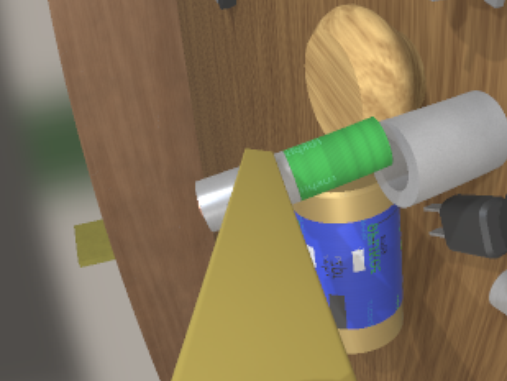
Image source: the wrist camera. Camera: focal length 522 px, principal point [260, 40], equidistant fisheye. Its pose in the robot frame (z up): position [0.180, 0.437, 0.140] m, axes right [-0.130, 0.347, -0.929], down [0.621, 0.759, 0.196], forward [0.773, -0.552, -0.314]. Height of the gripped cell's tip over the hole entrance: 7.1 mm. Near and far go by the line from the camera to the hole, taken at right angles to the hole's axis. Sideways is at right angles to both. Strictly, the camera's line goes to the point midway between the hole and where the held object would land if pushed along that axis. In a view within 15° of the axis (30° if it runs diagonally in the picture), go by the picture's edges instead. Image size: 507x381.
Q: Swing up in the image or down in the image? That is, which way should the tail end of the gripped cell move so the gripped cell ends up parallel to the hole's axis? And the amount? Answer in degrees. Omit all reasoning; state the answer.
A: up, 3 deg
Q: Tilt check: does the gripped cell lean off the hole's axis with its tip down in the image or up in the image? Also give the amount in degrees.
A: up, 3 deg
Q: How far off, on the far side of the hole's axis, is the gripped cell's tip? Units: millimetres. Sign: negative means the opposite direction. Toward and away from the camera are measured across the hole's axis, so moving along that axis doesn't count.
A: -11.5
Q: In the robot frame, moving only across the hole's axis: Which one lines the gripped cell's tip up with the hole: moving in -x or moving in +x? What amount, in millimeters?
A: +x, 13.9 mm
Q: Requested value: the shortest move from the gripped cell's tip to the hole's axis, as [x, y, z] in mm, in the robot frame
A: [13.9, 5.3, 0.0]
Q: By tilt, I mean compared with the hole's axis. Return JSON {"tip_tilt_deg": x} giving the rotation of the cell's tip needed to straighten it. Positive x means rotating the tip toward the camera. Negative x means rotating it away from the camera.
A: {"tip_tilt_deg": -15}
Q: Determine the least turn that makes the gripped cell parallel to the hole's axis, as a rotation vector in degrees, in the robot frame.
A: [-2, -15, 0]
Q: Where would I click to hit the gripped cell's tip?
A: [382, 140]
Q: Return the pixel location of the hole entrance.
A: [392, 164]
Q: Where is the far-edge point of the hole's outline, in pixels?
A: [380, 168]
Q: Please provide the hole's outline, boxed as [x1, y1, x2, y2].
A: [377, 138, 408, 191]
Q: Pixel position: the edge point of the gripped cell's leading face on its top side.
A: [372, 116]
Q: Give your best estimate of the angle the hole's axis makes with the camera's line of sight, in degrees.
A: 61 deg
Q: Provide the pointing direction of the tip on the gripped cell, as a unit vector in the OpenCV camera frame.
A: [0.94, -0.33, 0.08]
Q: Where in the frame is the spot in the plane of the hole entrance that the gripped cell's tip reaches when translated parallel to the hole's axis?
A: [398, 135]
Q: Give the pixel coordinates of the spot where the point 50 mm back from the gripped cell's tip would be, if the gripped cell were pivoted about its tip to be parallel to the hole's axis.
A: [246, 182]
